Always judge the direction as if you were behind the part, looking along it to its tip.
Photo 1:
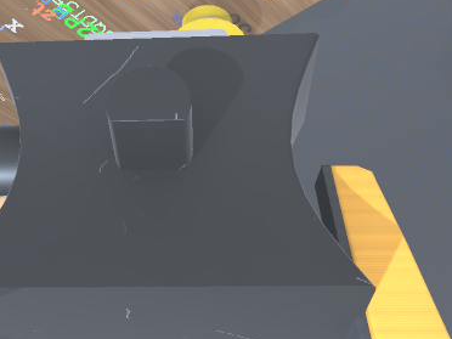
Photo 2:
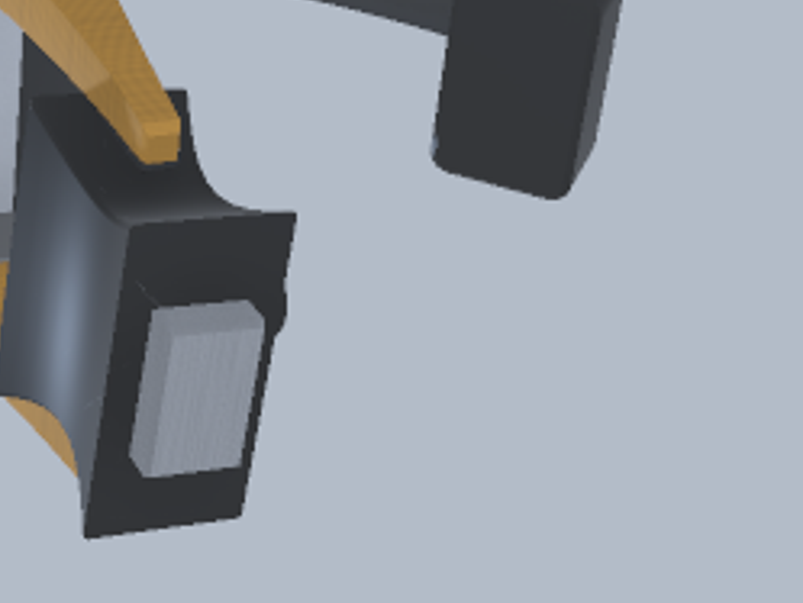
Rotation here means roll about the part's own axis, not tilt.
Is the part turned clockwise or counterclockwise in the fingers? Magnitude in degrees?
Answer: Counterclockwise, 4°

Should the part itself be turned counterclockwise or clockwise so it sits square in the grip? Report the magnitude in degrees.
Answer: Clockwise, 4°
